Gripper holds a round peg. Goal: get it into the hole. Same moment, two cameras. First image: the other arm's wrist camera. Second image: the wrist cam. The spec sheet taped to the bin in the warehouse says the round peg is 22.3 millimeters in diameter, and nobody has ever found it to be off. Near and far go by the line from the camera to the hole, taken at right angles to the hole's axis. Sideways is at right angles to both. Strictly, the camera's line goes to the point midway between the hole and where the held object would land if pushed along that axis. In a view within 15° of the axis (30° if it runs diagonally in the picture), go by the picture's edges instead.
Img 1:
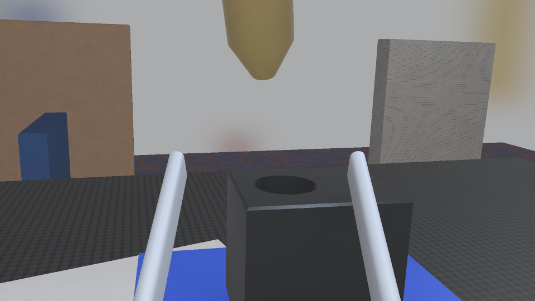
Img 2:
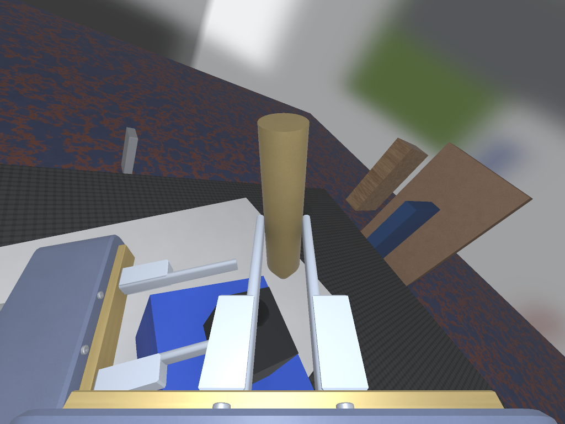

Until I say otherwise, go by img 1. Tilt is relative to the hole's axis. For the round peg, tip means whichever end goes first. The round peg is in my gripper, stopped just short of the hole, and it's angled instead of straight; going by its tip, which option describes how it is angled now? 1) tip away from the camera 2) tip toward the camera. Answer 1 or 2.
1
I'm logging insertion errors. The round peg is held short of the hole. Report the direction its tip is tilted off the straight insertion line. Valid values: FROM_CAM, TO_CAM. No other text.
FROM_CAM
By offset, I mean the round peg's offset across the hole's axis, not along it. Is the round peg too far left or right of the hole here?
left
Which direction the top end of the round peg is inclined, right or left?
It is inclined to the left.
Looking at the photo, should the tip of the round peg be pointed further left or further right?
It should be pointed further left.
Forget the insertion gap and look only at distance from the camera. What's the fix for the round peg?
Move it toward the camera.
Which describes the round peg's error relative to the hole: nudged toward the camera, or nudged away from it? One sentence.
It's nudged away from the camera.
